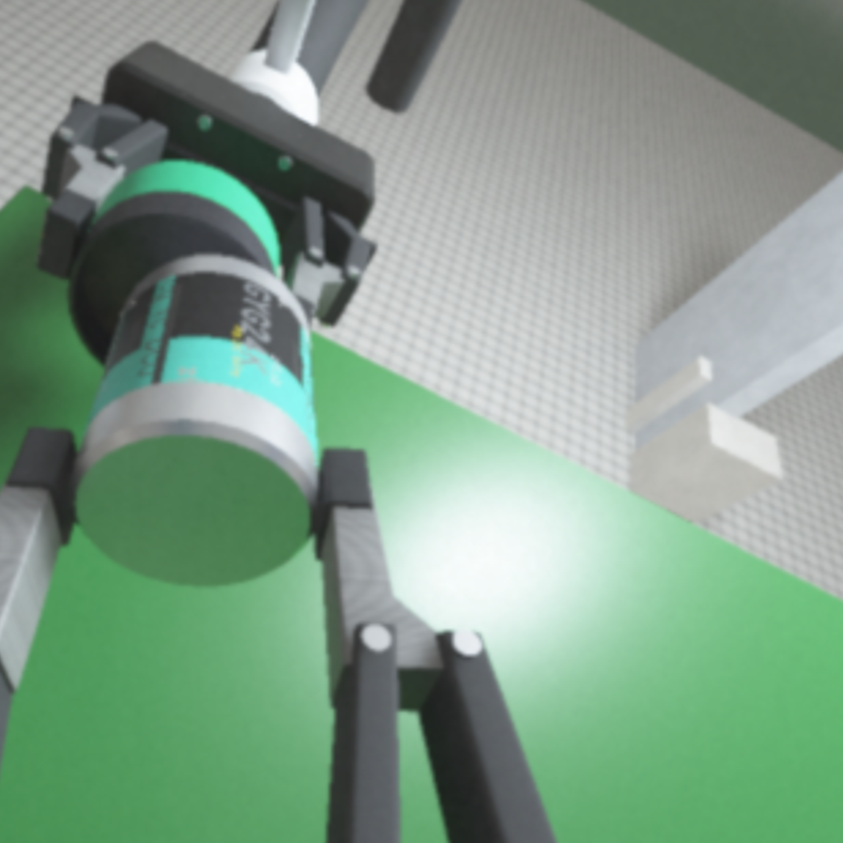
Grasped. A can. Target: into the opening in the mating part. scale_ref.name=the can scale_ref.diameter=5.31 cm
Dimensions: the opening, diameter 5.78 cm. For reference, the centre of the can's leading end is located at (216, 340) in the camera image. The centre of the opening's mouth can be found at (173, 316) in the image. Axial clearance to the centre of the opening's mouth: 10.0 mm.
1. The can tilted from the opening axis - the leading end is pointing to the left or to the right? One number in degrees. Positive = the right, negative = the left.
0

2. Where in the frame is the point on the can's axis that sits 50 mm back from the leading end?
(200, 464)

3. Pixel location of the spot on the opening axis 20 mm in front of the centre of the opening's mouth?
(165, 356)

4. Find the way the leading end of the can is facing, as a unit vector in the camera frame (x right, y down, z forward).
[0.01, -0.72, 0.69]

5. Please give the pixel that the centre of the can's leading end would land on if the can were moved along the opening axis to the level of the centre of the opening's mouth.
(218, 321)

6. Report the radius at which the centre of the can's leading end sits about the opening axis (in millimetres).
13.2 mm
